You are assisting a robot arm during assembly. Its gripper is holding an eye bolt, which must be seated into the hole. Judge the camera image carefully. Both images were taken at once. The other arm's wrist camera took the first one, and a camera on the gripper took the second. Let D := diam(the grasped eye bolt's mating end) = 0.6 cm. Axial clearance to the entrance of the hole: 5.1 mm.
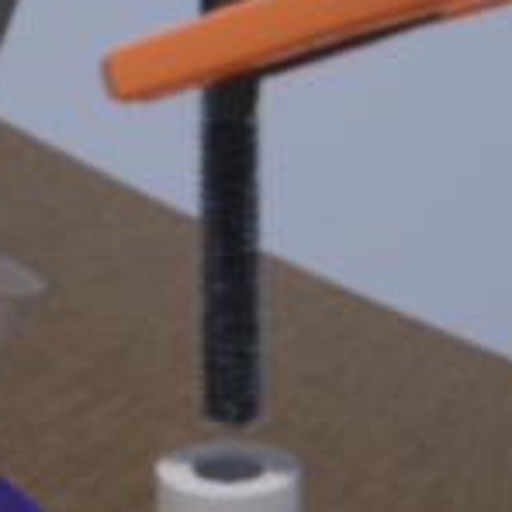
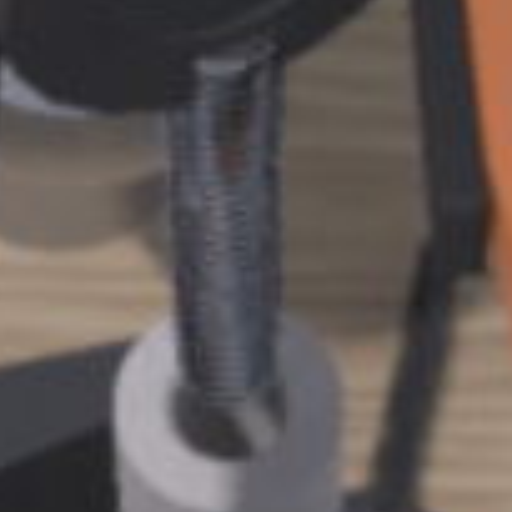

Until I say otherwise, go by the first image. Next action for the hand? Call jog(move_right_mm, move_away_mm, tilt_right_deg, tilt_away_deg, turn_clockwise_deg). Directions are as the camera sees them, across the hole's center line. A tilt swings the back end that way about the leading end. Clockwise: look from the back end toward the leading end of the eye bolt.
jog(0.0, 0.1, 0, 0, 0)
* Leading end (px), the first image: (229, 418)
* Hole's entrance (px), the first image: (229, 467)
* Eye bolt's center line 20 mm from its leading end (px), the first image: (229, 210)
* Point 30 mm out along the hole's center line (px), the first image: (229, 156)
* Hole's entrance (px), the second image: (229, 403)
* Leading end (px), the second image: (227, 358)
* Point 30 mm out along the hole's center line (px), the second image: (226, 100)
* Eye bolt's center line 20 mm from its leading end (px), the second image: (223, 156)
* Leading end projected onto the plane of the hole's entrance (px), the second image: (228, 403)
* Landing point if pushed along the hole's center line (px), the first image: (229, 467)
